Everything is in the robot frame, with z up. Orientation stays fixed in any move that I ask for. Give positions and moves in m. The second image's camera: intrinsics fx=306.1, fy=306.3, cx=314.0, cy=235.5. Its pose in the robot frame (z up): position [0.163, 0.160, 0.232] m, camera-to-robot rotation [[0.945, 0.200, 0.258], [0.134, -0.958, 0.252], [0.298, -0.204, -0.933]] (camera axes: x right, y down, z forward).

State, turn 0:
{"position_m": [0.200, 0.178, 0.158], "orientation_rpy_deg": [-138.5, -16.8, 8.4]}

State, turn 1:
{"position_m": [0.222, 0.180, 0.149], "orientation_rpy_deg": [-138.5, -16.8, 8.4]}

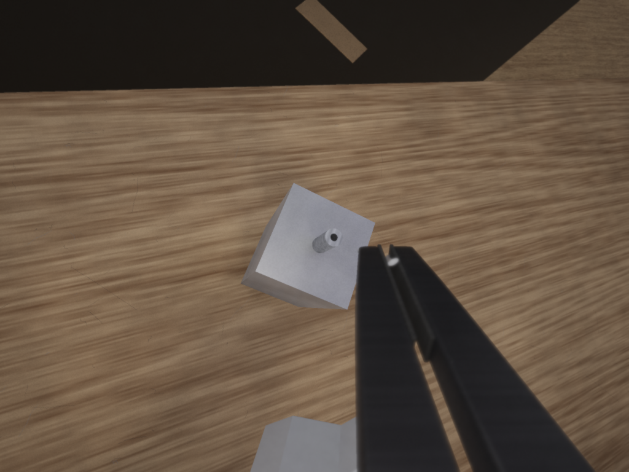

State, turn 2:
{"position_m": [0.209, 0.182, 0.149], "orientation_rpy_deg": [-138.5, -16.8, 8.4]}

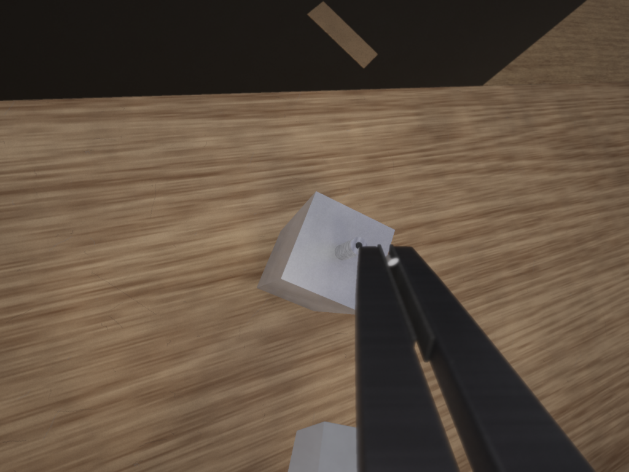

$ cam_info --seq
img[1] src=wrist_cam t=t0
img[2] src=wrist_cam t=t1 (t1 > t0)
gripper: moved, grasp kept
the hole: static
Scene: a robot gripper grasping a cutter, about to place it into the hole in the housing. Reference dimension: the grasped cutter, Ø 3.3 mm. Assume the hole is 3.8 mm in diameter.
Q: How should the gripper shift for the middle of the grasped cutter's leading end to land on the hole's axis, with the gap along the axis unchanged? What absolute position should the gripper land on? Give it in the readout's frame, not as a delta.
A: [0.211, 0.186, 0.149]
